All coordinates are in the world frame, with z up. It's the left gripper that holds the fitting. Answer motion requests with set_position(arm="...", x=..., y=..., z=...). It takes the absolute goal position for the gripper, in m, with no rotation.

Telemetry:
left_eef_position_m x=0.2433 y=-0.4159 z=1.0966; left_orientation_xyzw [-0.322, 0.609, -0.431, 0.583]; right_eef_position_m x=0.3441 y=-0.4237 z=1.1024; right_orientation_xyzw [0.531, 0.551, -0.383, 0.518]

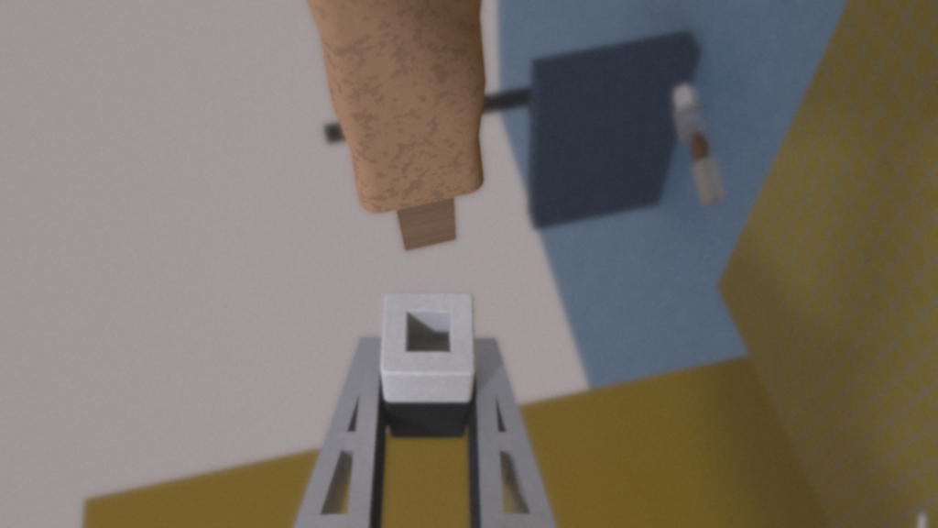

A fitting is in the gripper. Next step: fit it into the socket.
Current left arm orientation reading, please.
[-0.322, 0.609, -0.431, 0.583]
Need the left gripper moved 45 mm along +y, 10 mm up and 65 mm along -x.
set_position(arm="left", x=0.1783, y=-0.3709, z=1.1066)
